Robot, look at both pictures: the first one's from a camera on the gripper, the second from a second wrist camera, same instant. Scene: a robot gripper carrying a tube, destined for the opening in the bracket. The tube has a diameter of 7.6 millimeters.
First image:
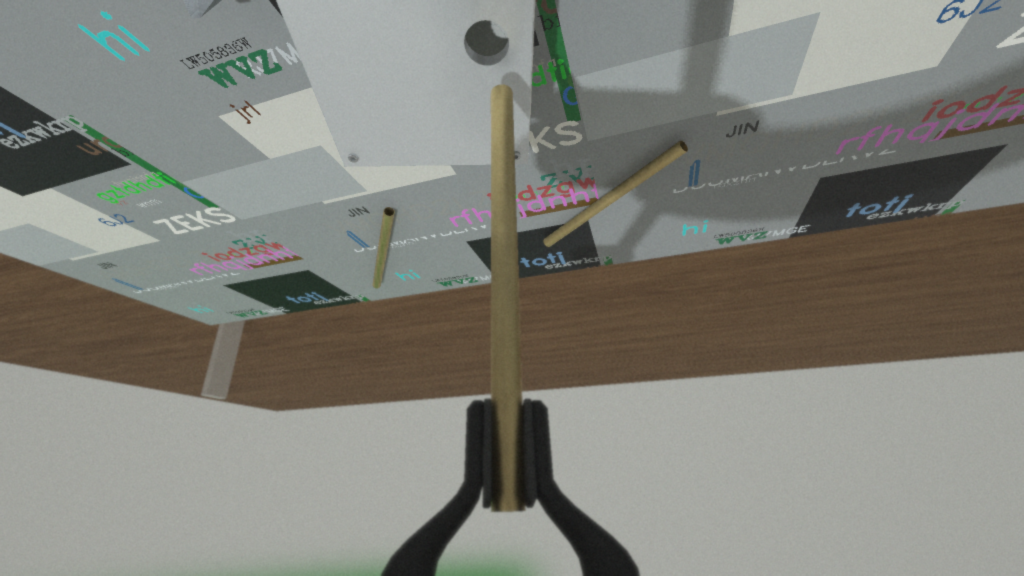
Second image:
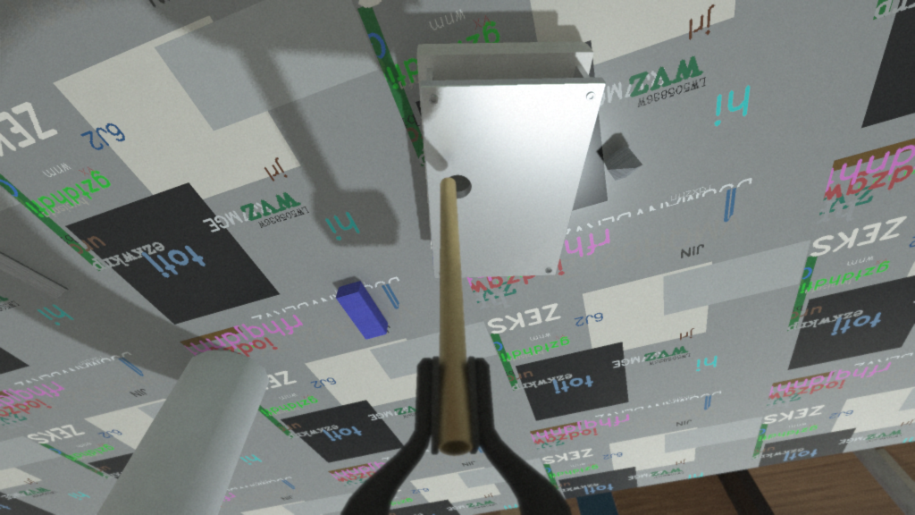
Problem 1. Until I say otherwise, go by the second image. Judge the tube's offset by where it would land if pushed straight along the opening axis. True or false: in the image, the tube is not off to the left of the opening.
False

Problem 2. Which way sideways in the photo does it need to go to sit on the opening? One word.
right

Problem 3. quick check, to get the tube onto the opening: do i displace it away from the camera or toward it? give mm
away from the camera, 10.6 mm

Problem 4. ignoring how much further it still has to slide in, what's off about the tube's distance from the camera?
it's too close

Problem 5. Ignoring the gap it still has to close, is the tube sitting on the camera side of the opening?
Yes

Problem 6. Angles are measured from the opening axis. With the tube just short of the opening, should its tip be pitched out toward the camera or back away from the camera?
Out toward the camera

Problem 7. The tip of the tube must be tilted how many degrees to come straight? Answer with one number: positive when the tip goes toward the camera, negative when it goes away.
+8°
